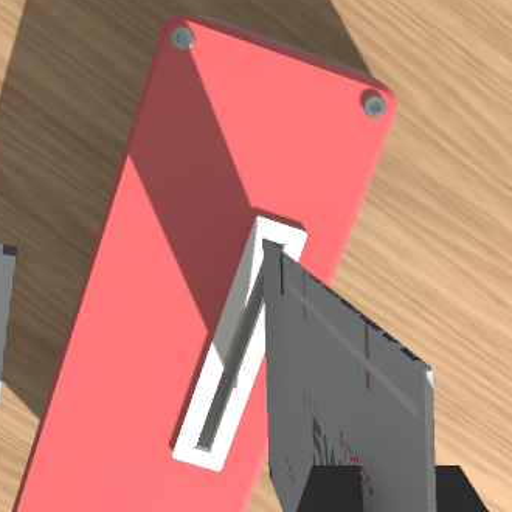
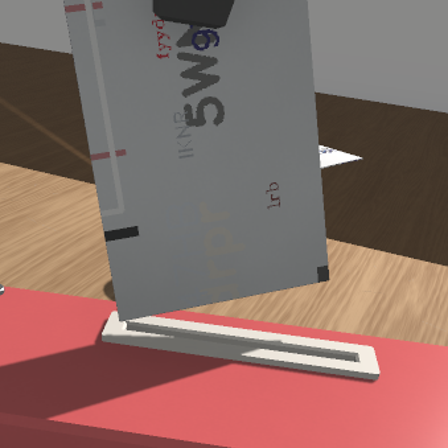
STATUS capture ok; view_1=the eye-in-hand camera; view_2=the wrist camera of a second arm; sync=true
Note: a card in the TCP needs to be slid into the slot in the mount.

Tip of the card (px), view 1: [267, 356]
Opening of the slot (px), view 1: [237, 348]
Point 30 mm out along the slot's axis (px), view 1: [220, 427]
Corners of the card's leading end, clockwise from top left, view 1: [262, 244], [266, 243], [272, 467], [268, 468]
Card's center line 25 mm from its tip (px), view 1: [292, 399]
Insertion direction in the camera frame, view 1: [-0.03, -0.17, 0.98]
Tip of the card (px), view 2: [226, 300]
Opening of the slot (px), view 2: [239, 341]
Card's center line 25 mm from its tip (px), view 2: [214, 199]
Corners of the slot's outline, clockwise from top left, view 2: [127, 322], [355, 354], [357, 360], [124, 328]
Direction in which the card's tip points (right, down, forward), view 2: [0.15, 0.95, 0.28]
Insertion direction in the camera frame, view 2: [-0.08, 0.87, 0.48]
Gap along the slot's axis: 7.2 mm
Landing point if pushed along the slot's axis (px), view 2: [223, 325]
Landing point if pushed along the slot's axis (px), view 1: [269, 340]
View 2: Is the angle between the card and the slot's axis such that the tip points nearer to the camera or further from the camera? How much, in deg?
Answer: 10° nearer
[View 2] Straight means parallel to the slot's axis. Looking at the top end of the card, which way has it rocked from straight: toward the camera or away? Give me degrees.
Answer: Away from the camera, 10°
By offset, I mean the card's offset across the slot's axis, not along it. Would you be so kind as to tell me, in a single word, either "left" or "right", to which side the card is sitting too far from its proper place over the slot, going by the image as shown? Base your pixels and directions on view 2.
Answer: left
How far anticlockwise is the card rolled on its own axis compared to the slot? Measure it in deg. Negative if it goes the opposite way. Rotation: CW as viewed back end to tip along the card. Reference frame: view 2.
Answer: 20
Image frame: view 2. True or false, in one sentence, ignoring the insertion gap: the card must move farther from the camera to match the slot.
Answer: False, it must not move farther from the camera.
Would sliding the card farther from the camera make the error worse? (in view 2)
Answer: Yes
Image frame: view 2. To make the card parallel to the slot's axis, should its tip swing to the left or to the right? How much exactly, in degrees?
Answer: 14° left
